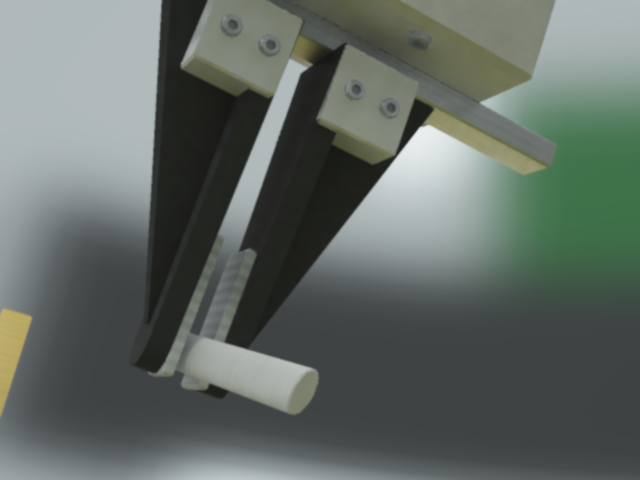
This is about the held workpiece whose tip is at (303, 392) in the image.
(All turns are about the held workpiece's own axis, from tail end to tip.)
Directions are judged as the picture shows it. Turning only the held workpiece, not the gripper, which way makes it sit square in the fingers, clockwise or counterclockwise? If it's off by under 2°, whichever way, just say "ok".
counterclockwise
